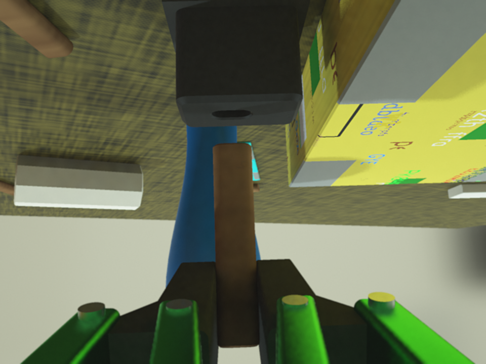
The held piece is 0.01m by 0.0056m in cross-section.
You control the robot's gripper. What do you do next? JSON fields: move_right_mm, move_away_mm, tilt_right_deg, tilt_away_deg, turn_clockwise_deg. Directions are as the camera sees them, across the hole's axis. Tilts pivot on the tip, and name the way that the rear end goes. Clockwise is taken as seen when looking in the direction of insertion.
{"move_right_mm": 0.1, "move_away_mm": 0.0, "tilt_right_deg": 0, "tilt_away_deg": 0, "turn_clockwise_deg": 0}
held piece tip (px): (232, 145)
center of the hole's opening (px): (231, 115)
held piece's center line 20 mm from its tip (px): (234, 222)
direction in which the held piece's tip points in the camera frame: [-0.03, -0.98, 0.20]
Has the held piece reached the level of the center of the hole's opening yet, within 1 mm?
no
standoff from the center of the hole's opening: 8.4 mm
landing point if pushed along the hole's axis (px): (231, 115)
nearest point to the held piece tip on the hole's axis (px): (232, 145)
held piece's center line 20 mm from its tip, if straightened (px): (234, 222)
